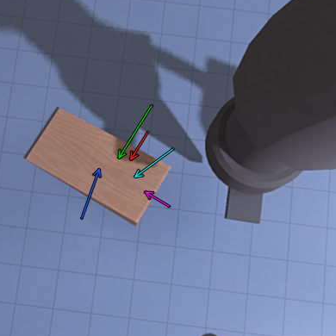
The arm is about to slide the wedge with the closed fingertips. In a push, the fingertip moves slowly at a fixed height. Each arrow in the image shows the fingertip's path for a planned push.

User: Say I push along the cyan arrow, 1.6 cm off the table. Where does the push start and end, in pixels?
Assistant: From (173, 149) to (135, 176)

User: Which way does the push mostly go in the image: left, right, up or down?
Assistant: left

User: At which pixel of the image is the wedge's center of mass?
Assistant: (111, 172)

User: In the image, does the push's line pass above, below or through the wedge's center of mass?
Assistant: Below it

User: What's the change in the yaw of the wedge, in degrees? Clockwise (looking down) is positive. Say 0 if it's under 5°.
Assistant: 16
